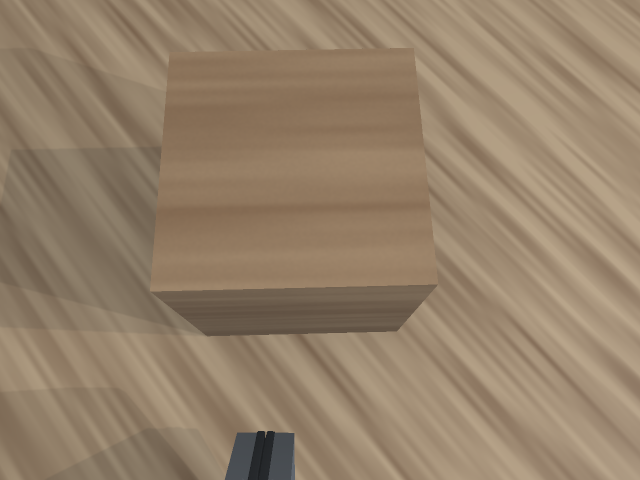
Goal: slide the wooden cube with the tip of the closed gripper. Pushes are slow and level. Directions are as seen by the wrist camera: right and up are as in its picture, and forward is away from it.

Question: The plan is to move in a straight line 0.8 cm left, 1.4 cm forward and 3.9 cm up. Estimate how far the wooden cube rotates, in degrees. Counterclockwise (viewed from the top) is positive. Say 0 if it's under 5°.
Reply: -19

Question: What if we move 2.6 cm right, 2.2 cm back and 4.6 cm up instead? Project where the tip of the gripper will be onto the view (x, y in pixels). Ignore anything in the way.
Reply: [412, 252]

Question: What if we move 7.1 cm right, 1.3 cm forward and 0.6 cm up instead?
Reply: [584, 426]
